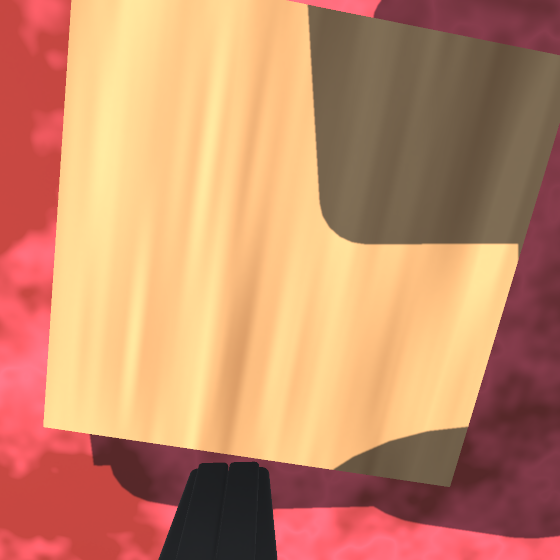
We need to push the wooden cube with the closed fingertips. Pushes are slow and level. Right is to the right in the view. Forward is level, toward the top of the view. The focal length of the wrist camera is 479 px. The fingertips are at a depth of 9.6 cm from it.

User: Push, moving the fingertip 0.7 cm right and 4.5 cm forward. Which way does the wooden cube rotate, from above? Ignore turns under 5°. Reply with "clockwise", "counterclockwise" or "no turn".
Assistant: no turn

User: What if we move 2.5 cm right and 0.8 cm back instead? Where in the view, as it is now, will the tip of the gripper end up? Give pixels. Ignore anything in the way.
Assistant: (356, 549)

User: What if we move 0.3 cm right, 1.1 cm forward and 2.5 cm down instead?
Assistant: (249, 406)

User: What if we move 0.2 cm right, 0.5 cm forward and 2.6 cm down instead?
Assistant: (249, 425)

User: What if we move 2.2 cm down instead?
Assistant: (239, 453)

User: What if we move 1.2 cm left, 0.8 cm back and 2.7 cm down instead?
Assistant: (196, 467)

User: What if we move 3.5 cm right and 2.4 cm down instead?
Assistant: (382, 448)
